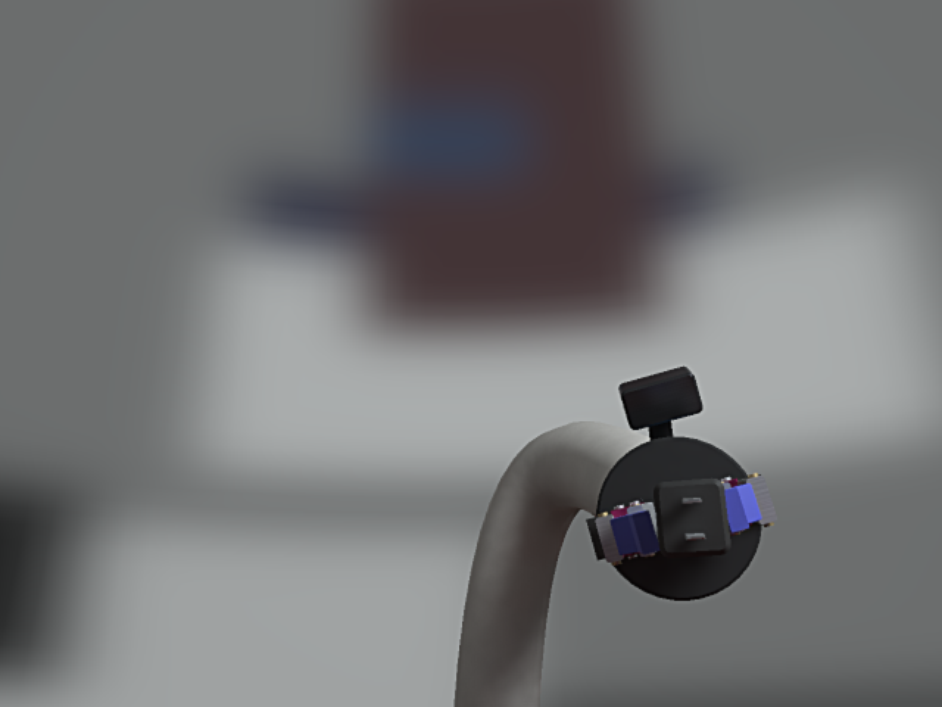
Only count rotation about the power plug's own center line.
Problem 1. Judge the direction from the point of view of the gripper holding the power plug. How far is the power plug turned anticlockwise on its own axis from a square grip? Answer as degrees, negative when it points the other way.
10
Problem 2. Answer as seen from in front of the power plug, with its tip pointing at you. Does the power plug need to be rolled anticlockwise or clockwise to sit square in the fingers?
Anticlockwise
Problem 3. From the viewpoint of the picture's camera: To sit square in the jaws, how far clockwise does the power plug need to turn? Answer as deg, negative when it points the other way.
-10
